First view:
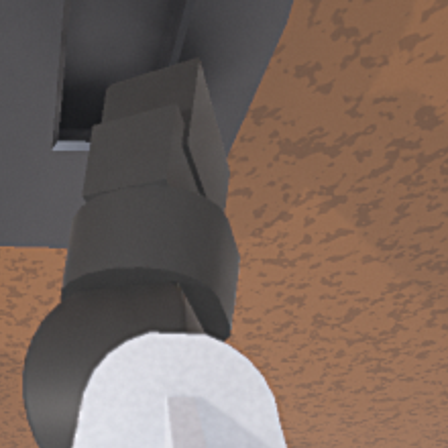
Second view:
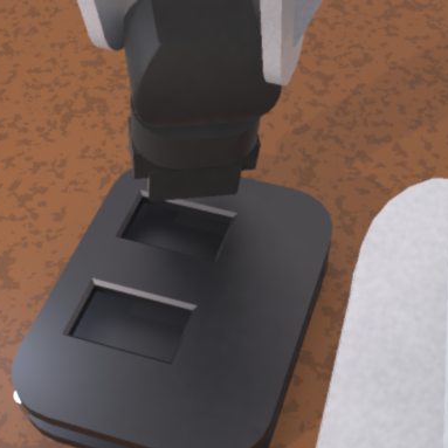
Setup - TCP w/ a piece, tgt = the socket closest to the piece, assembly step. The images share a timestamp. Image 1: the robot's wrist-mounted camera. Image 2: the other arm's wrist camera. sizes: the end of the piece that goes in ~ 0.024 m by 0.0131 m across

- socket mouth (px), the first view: [115, 75]
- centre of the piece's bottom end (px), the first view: [173, 127]
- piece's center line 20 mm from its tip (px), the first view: [156, 247]
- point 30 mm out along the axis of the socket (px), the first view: [113, 234]
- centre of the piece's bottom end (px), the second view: [190, 179]
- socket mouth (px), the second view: [176, 224]
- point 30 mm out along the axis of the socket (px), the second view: [167, 143]
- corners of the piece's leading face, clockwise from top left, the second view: [145, 164], [226, 157], [234, 194], [151, 201]
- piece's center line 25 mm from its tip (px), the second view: [195, 118]
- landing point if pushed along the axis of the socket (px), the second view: [191, 201]
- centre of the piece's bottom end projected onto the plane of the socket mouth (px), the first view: [172, 82]
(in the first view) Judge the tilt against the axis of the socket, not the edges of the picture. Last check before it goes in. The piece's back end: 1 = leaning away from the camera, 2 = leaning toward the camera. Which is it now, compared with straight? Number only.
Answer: 1
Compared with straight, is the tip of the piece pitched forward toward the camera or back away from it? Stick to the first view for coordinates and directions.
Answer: The tip is pitched forward toward the camera.
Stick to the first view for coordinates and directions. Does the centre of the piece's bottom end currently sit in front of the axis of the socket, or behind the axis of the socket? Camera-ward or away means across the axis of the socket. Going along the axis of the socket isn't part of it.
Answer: behind
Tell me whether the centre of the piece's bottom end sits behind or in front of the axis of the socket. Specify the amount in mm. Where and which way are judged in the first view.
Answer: 3 mm behind
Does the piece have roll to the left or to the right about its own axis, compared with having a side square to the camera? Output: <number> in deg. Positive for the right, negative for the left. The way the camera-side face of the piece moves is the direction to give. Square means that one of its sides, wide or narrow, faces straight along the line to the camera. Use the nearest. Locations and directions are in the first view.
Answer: -20
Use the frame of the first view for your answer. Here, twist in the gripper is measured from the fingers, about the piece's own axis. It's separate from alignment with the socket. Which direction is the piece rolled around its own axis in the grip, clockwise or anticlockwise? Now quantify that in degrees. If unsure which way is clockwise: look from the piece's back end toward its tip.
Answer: 28° anticlockwise
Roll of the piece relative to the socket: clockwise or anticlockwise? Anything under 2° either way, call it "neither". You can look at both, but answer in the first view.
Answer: anticlockwise
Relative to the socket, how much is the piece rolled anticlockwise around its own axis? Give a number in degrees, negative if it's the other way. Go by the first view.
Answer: 29
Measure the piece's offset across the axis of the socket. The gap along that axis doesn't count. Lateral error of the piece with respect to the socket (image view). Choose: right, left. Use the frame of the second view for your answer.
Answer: Right
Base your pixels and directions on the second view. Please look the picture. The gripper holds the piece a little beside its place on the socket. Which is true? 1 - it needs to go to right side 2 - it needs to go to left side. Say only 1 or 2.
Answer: 2
